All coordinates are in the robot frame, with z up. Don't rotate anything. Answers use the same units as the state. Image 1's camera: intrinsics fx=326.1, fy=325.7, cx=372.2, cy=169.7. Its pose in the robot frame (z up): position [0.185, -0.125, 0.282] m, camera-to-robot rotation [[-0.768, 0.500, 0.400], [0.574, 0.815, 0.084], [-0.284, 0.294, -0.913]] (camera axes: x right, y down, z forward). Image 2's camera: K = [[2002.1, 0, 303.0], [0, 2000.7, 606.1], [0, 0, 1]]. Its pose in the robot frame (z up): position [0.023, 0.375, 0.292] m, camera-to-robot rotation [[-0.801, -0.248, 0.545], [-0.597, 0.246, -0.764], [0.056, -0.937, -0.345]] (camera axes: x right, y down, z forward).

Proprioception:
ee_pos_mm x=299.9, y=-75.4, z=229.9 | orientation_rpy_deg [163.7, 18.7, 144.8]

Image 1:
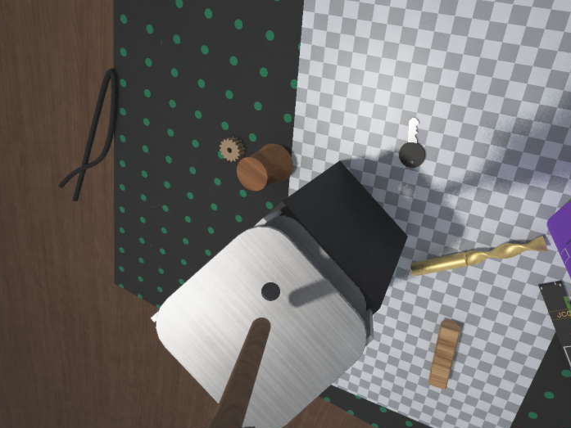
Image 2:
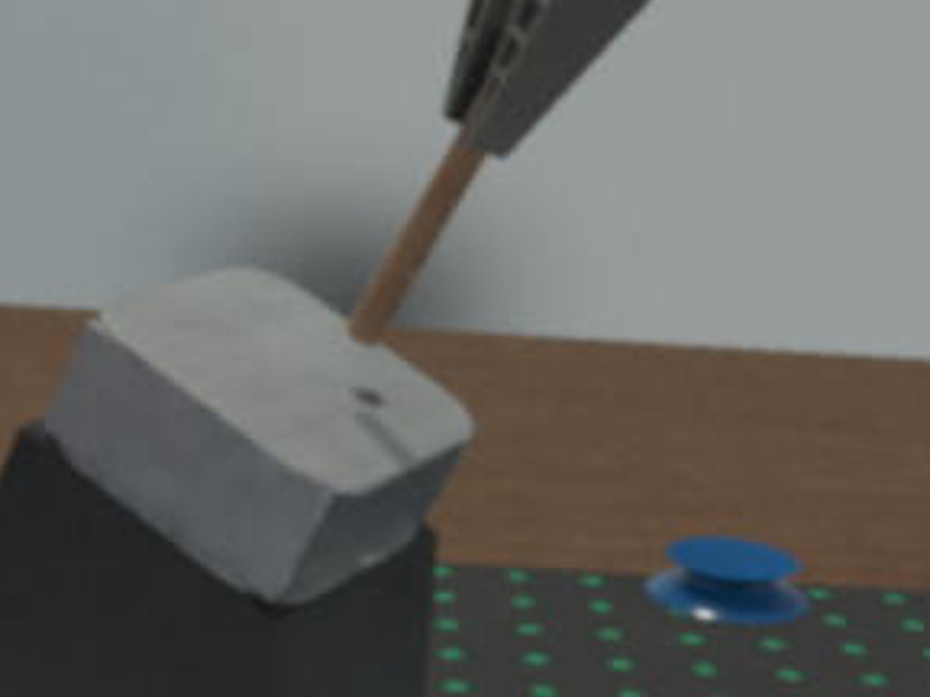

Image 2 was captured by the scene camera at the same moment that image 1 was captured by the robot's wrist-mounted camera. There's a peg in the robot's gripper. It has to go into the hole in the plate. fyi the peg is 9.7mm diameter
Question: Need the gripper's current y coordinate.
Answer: -75.4
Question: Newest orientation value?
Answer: [163.7, 18.7, 144.8]
